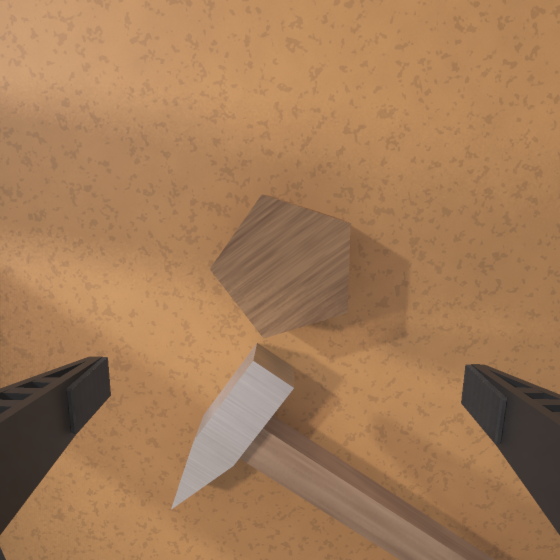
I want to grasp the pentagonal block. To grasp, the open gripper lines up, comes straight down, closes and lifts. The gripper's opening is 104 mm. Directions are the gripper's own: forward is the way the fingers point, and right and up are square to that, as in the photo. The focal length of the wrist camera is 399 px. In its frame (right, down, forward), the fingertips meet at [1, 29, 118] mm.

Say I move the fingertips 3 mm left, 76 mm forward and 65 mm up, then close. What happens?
The fingers miss it, and close on air.

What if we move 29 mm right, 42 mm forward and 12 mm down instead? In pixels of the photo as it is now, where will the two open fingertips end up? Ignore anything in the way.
[228, 359] and [487, 364]

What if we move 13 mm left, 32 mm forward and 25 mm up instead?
[108, 273] and [395, 277]

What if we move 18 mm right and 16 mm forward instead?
[182, 356] and [495, 362]

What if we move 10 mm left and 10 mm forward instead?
[92, 360] and [416, 367]

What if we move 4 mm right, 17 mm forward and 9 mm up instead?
[141, 329] and [455, 335]

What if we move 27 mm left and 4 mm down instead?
[22, 386] and [369, 393]

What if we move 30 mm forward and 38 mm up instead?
[139, 237] and [437, 242]

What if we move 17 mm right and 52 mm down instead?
[174, 527] and [498, 536]
